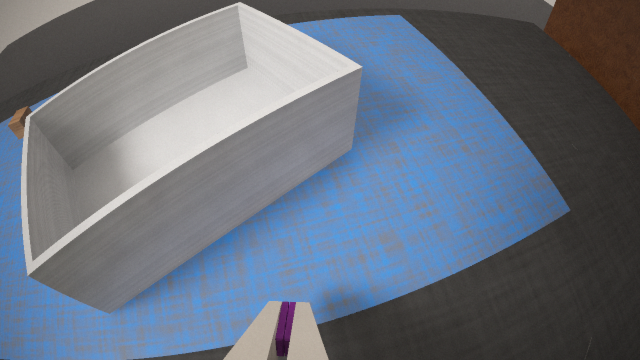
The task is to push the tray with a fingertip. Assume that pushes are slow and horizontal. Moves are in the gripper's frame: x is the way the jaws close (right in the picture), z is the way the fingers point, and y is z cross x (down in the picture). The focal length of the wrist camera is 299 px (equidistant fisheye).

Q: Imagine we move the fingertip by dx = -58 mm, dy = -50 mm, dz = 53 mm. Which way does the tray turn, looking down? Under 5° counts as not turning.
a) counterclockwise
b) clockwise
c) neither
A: c

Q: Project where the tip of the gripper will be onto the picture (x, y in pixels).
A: (186, 153)

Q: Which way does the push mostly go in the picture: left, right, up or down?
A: up

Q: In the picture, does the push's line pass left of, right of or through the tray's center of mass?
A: Through it
